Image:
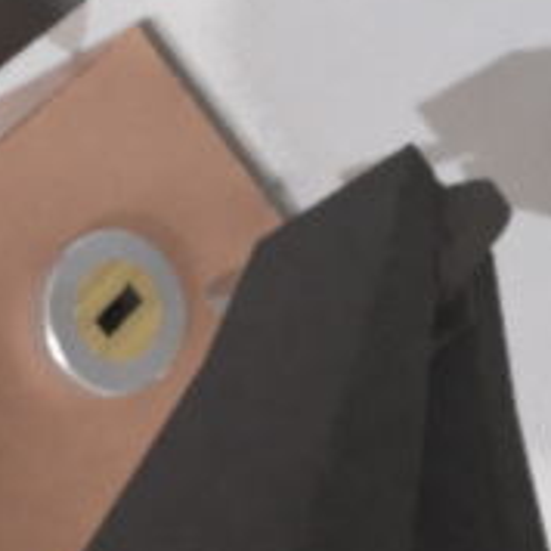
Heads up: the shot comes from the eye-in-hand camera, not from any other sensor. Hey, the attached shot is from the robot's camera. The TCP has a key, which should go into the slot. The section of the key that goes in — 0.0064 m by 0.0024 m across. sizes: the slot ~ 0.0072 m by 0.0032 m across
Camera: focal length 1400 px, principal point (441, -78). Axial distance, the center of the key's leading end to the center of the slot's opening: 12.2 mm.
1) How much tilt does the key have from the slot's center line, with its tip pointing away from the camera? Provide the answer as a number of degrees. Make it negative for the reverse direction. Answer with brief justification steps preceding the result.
If it were straight, the key would be seen about 37° from end-on
It's seen about 30° from end-on
Its back end leans 37 - 30 = 7° nearer to the camera, so its tip points further from the camera
So: 7
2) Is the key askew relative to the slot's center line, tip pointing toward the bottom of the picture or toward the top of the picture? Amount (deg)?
4° up
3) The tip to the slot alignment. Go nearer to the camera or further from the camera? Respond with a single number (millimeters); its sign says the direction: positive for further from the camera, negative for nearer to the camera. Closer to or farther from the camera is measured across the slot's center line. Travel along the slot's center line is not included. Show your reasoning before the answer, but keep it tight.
Tip at (216, 289), slot at (119, 310)
Gap along the axis ≈ 12.2 mm
Pushed straight in, it lands at (160, 306)
Its miss has a component of 41.1 px further from the camera
Scale that way ≈ 6.82 px/mm
Offset = 41.1 / 6.82 = 6.0 mm
So: -6.0
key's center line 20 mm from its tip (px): (305, 276)
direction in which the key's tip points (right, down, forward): [-0.62, 0.27, 0.74]
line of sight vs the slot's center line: 33°
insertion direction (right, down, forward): [-0.69, 0.35, 0.64]
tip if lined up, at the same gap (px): (175, 293)
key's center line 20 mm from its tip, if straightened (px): (320, 257)
